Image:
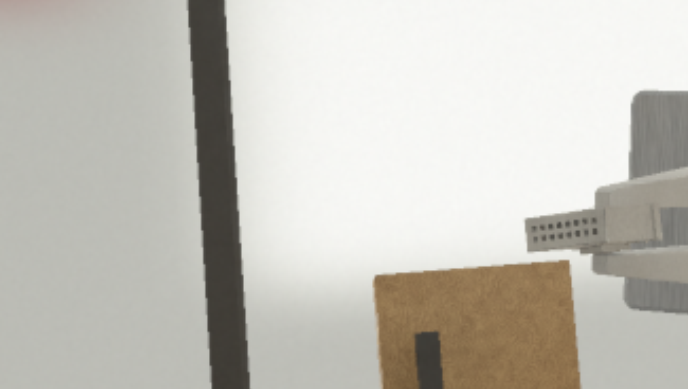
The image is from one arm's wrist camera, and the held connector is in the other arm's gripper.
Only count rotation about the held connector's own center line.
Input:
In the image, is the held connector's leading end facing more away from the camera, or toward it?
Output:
toward
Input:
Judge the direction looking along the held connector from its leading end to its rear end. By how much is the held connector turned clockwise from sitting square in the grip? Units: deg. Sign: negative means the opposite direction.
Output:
-10.7
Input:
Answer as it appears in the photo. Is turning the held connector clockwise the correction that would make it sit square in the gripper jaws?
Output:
yes
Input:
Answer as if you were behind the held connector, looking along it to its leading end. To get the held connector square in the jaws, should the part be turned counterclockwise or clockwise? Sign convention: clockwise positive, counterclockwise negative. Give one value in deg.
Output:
-10.7
